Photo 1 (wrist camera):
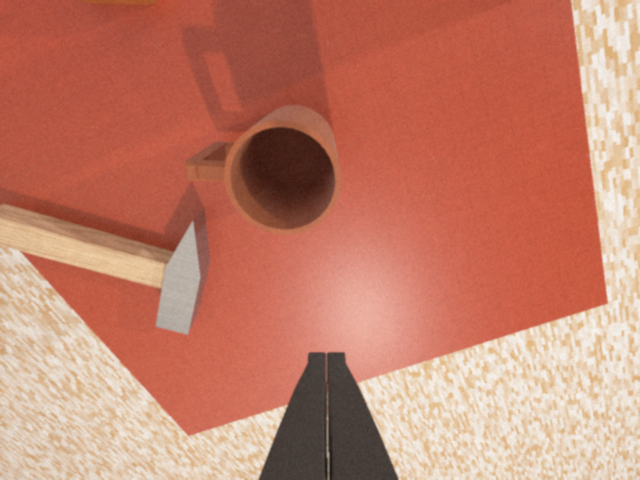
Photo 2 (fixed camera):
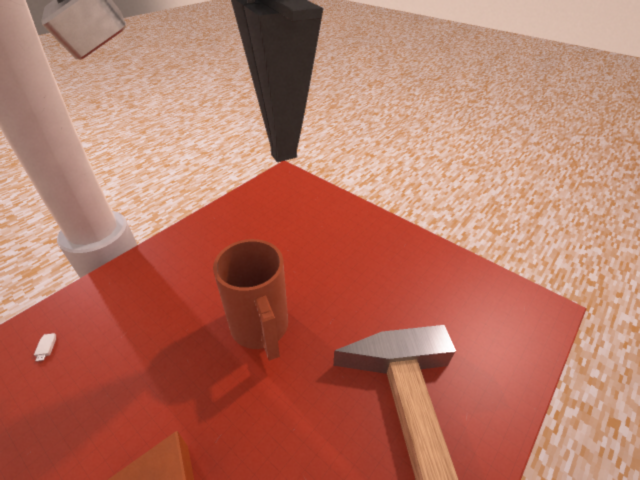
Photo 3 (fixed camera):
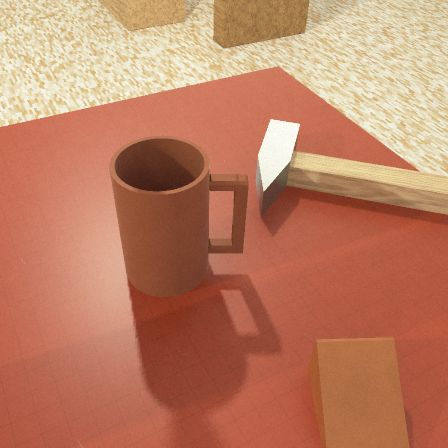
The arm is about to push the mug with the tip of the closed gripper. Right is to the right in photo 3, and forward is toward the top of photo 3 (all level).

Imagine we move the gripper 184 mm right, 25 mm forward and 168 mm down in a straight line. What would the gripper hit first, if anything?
Nothing
